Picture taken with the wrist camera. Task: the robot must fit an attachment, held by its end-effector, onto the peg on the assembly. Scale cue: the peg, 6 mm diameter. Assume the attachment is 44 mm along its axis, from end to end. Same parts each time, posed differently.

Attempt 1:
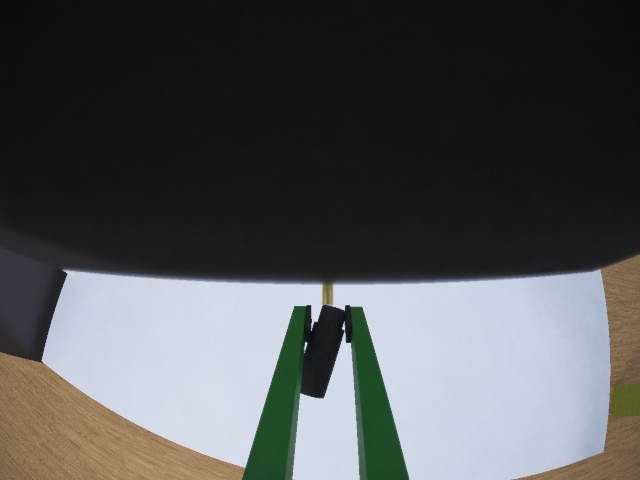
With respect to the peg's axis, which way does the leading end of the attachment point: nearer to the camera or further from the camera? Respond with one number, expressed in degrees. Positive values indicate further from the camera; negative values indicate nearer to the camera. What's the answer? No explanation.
-1
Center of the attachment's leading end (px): [334, 308]
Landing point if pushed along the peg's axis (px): [334, 304]
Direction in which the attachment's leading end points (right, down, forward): [0.29, -0.89, 0.36]

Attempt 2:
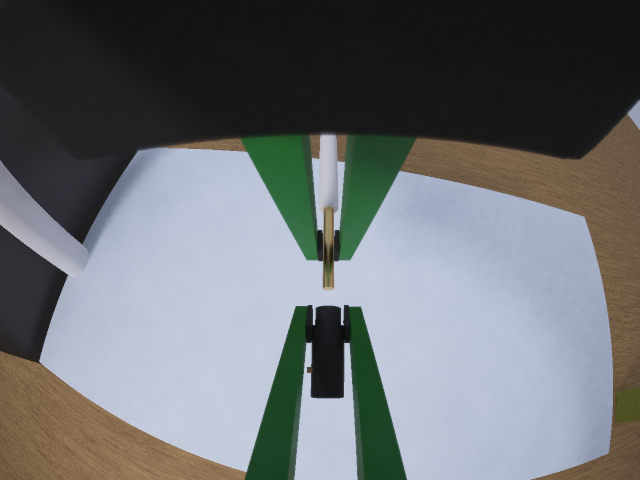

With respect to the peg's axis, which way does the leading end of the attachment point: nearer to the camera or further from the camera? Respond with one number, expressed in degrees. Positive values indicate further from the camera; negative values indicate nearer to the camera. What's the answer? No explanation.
0

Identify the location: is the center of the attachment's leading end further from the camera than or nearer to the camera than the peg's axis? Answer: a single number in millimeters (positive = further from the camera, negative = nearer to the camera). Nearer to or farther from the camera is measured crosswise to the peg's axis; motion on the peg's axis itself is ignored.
0.0
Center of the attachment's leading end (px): [328, 308]
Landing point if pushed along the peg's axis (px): [328, 288]
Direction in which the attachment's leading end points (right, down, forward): [0.02, -0.89, 0.45]

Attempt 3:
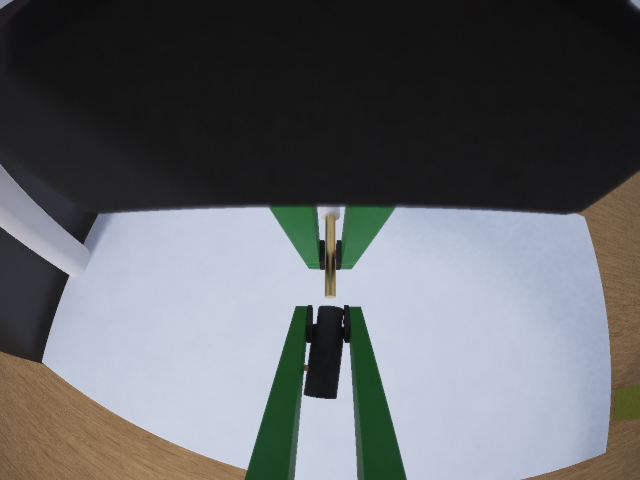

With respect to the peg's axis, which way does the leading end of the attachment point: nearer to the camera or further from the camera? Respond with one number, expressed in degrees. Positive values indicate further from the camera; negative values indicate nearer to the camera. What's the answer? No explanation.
0

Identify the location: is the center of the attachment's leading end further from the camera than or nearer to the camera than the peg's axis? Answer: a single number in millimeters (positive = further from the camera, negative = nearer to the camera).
-4.2
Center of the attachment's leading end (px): [331, 308]
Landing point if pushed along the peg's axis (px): [331, 295]
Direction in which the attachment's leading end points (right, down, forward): [0.13, -0.89, 0.43]

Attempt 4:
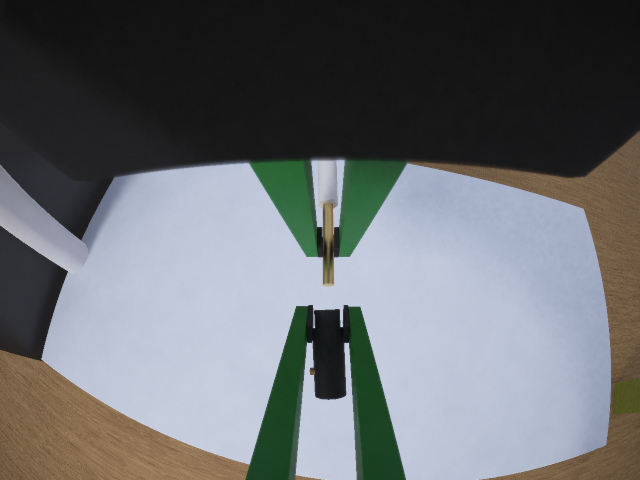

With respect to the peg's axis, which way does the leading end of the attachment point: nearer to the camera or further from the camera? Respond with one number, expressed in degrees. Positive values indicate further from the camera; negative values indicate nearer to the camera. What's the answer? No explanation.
-10

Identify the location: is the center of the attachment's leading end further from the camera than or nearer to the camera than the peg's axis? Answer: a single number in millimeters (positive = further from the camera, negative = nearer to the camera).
-0.9
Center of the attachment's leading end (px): [326, 309]
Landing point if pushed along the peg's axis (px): [326, 284]
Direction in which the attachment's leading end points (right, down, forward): [-0.04, -0.97, 0.24]

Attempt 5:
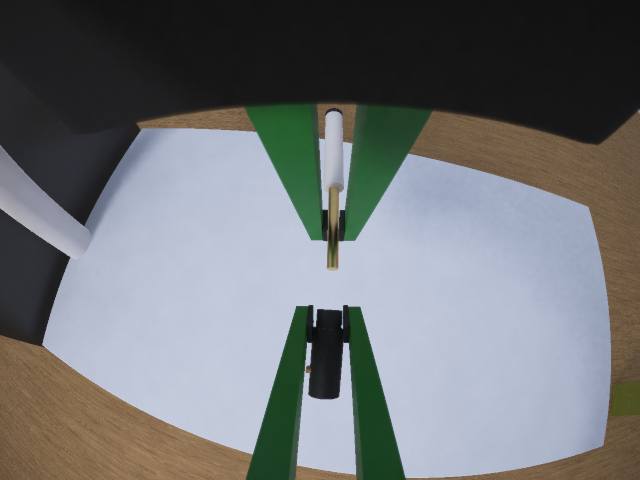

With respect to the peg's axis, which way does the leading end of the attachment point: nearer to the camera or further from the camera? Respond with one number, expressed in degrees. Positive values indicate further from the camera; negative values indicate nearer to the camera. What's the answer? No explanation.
-9

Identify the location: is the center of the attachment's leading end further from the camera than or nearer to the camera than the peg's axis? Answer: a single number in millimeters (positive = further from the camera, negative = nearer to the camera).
3.0
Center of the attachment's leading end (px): [329, 309]
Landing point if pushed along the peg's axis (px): [330, 270]
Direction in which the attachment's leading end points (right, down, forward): [0.07, -0.97, 0.23]

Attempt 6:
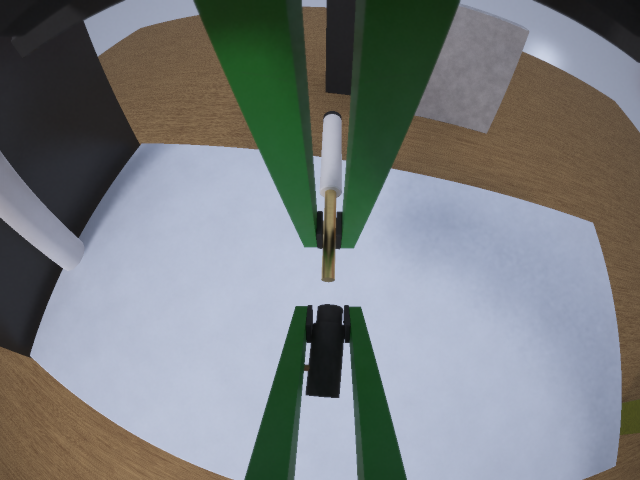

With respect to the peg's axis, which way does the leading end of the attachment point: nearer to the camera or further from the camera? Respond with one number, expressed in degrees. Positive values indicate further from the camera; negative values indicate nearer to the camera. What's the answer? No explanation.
3

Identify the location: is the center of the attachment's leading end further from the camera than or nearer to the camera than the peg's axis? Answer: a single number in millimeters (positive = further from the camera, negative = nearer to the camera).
20.4
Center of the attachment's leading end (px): [330, 307]
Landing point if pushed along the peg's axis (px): [330, 293]
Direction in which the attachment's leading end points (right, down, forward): [0.09, -0.86, 0.50]

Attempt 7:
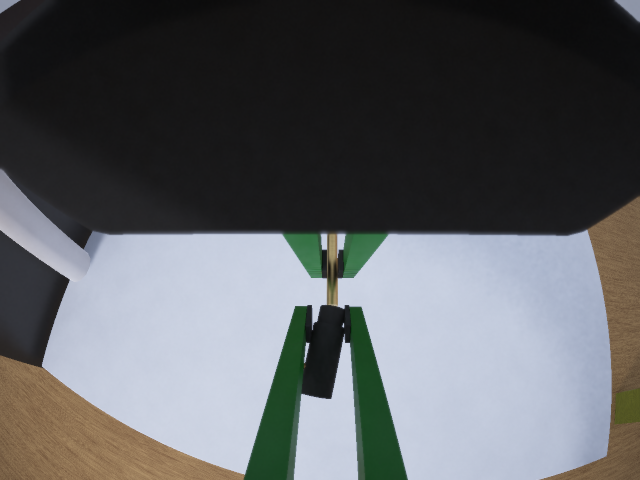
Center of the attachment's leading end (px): [332, 308]
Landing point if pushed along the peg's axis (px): [332, 302]
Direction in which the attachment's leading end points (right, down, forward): [0.20, -0.88, 0.44]

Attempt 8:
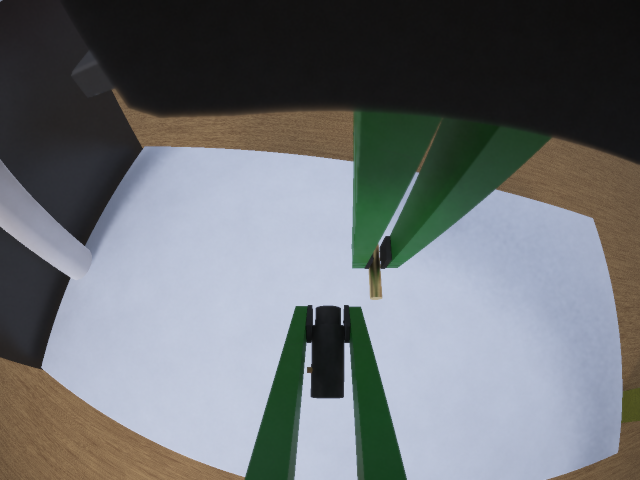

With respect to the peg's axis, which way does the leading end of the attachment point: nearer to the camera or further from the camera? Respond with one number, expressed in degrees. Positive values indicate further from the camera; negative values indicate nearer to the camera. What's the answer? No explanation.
0

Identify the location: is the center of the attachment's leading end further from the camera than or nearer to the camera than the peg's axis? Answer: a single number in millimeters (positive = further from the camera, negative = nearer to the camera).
7.0
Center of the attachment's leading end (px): [328, 308]
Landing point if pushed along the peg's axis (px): [328, 303]
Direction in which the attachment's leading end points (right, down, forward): [0.02, -0.89, 0.45]
